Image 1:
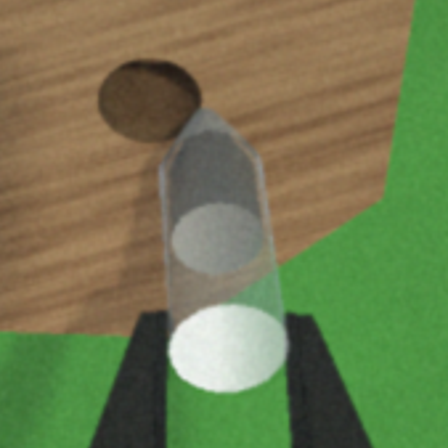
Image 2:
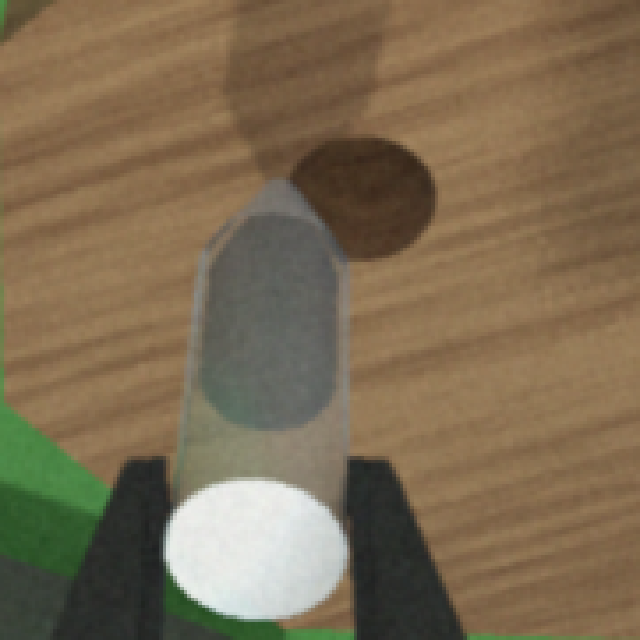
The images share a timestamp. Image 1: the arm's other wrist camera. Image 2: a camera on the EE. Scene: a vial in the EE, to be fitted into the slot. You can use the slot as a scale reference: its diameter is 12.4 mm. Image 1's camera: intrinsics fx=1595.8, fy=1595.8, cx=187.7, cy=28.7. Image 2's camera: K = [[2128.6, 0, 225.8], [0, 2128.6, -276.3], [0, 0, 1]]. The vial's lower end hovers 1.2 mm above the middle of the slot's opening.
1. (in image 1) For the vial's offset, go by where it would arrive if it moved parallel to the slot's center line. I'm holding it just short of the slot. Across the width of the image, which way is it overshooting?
To the right.

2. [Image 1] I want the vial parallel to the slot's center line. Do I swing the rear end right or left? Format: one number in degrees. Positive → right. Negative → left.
-2.6

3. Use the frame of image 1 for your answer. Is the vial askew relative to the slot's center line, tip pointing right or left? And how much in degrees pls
2.6 degrees left

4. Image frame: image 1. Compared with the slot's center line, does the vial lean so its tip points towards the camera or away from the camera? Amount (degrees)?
0.2 degrees towards

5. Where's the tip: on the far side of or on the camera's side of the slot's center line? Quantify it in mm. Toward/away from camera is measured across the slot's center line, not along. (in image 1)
1.6 mm to the far side
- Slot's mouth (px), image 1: [149, 101]
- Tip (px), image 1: [205, 117]
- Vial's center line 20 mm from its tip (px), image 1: [216, 228]
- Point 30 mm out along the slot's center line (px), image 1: [146, 272]
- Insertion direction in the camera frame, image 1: [-0.01, -0.55, 0.84]
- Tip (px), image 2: [279, 193]
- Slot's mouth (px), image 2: [360, 199]
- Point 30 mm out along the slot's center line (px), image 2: [378, 464]
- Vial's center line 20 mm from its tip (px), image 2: [268, 360]
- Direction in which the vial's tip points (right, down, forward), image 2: [0.06, -0.40, 0.92]
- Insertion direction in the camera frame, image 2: [0.02, -0.40, 0.92]
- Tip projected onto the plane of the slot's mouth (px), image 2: [279, 185]
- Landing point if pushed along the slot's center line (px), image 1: [205, 111]

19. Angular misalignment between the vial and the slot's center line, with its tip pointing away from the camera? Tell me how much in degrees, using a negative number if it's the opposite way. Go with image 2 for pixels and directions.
0.2
